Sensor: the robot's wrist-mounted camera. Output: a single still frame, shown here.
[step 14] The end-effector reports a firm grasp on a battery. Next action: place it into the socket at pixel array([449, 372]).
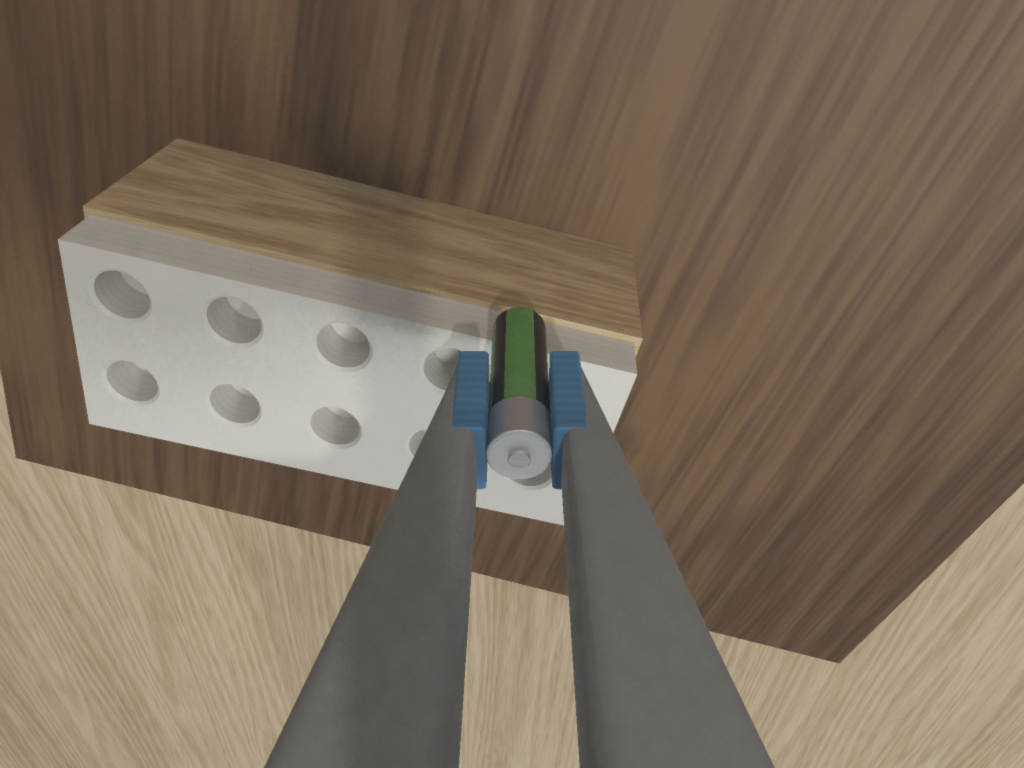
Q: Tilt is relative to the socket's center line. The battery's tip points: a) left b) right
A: a

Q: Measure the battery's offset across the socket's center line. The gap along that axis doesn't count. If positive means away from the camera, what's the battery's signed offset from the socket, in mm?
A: -19.8 mm

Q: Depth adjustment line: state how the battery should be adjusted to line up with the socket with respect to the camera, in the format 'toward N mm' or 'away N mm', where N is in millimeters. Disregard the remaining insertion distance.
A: away 19.8 mm

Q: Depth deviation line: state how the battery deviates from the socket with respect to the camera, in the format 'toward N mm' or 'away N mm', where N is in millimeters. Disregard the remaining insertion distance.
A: toward 19.8 mm

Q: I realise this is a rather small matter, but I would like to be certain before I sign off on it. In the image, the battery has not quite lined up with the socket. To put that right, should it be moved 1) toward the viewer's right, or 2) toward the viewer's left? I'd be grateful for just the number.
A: 2

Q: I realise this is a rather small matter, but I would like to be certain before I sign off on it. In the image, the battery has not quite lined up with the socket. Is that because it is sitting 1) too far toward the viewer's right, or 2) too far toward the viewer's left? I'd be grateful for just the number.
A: 1
